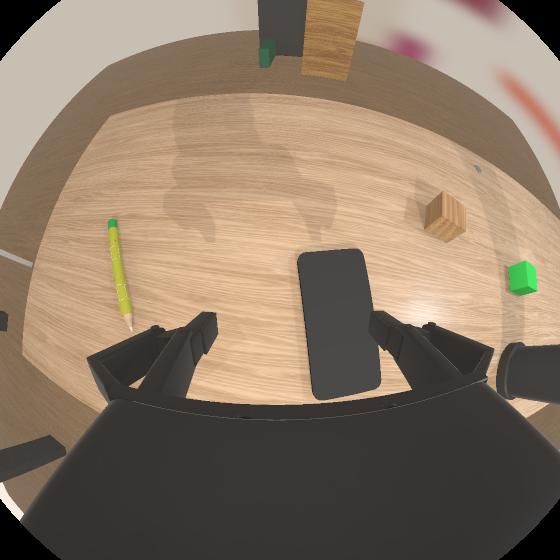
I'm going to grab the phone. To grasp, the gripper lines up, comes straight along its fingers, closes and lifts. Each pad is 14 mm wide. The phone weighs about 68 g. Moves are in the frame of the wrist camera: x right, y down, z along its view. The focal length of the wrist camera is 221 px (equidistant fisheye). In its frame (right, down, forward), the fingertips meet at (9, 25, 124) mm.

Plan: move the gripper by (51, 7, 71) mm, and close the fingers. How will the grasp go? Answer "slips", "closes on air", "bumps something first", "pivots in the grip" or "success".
closes on air
